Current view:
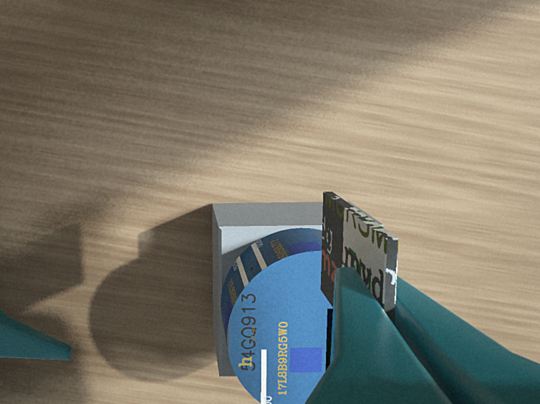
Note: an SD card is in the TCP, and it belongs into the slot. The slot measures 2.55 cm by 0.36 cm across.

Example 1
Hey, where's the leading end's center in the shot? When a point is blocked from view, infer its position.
(326,241)

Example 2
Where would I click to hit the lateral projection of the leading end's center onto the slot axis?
(362,401)

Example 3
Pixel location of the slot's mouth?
(332,348)

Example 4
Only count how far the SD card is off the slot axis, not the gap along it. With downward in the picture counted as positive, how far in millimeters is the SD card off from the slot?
-41.5 mm

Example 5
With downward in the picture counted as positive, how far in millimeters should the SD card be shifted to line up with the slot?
+41.5 mm

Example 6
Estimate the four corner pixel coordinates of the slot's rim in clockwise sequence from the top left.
(327,308), (339,308), (336,387), (324,387)

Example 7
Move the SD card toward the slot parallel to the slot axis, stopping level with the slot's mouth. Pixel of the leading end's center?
(300,213)

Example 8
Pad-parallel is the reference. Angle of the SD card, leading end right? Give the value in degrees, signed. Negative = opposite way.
0

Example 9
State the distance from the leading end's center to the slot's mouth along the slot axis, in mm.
22.5 mm

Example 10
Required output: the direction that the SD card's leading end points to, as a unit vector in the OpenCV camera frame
[0.02, -0.14, 0.99]

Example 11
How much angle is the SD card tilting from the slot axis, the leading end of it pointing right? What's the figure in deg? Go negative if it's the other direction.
0

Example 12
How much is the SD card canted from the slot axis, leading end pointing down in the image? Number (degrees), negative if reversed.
0
